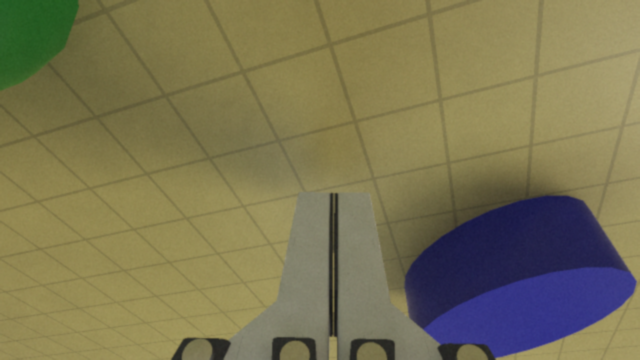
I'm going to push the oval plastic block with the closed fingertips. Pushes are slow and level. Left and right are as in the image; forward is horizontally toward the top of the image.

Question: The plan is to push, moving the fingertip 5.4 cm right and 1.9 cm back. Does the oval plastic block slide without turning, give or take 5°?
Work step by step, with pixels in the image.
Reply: The push goes from [333, 221] to [524, 269].
In the image, it goes mostly right.
The center of mass is at [496, 288]. Projected to the push's height, it's at [499, 296].
The push's line passes above the center of mass.
Pushing right, above the center of mass, turns it clockwise.
Answer: No
